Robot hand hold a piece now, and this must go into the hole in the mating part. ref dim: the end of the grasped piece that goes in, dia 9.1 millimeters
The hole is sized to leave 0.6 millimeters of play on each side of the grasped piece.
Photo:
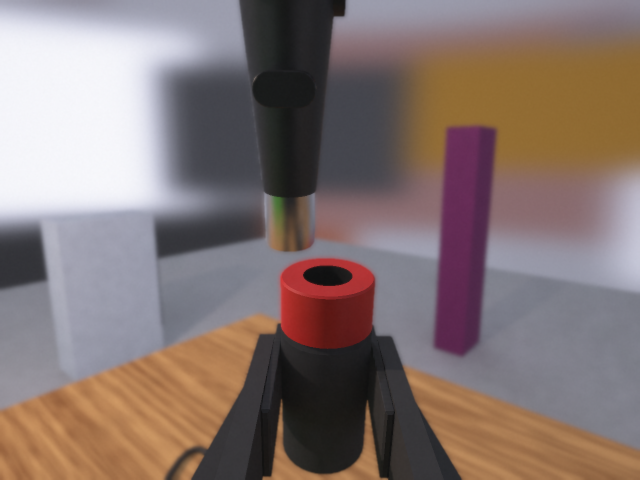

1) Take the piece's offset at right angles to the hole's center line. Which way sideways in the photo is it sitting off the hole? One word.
left
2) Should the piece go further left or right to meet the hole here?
right
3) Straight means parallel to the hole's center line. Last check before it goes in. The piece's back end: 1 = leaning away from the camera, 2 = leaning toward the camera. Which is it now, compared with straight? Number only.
2
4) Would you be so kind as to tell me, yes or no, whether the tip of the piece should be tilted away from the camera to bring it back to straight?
No
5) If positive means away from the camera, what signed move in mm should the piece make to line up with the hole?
+6.8 mm
